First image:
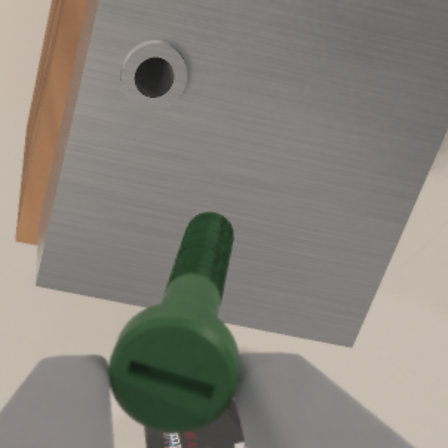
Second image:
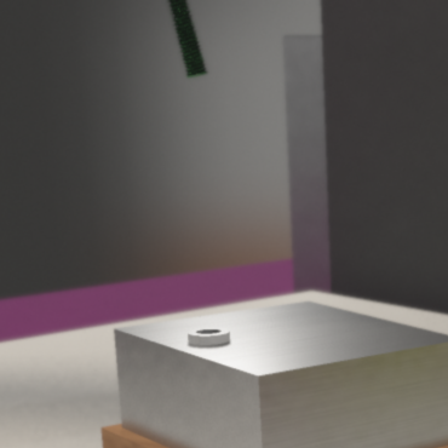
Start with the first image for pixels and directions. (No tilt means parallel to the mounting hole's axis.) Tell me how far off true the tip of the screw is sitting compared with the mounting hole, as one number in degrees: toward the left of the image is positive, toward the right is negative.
-10°
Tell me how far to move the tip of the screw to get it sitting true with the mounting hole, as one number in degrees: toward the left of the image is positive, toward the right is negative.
10°
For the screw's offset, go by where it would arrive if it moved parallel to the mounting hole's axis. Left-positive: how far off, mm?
-2 mm
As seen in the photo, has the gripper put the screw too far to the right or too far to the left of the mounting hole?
It has put it too far to the right.
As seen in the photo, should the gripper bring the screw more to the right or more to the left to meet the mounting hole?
It should bring it more to the left.
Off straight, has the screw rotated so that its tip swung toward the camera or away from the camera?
Away from the camera
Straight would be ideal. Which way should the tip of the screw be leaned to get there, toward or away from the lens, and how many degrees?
Toward the lens, 8°
